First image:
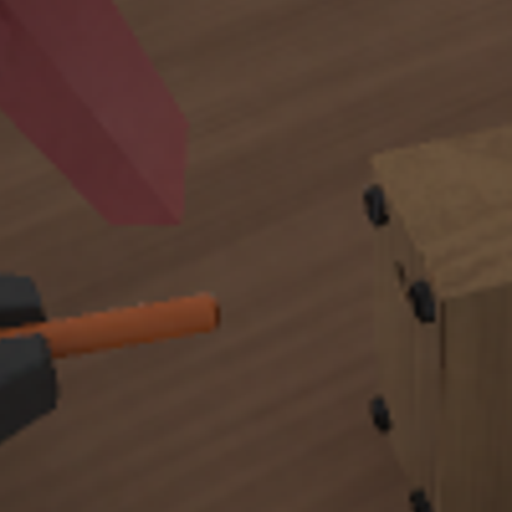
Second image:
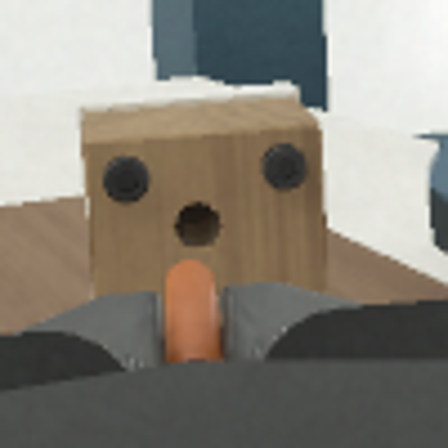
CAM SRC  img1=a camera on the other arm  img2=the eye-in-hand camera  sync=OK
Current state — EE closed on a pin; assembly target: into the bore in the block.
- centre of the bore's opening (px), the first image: (401, 280)
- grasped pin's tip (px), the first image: (218, 311)
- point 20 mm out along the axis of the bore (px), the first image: (273, 311)
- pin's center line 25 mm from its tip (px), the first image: (52, 340)
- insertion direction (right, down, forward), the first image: [0.93, -0.24, 0.29]
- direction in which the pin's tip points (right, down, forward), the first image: [0.94, -0.17, 0.30]
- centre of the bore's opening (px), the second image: (198, 226)
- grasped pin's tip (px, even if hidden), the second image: (189, 282)
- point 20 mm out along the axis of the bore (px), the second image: (209, 263)
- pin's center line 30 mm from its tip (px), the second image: (194, 352)
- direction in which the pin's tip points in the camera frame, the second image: [-0.07, -0.07, 0.99]
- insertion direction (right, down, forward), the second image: [-0.12, -0.12, 0.99]
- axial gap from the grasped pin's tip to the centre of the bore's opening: 28 mm
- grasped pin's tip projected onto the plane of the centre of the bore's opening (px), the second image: (176, 229)
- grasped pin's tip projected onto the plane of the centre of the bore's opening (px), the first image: (395, 267)
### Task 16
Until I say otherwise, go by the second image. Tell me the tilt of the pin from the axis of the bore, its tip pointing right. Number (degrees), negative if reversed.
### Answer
+3
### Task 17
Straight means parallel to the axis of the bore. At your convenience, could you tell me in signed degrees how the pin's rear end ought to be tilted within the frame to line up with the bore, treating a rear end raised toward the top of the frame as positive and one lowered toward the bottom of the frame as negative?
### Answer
-3°
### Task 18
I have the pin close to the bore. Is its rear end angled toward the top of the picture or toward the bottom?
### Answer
Top
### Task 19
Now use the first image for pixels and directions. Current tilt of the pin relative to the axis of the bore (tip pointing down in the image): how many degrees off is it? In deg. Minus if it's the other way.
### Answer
+4
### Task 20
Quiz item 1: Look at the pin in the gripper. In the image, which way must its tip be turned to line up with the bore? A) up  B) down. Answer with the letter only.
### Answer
A
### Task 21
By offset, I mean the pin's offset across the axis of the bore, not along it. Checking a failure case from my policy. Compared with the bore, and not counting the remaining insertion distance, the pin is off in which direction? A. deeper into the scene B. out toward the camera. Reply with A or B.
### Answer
A
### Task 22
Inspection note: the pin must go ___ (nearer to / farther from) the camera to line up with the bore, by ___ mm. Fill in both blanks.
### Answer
Nearer to, 2 mm
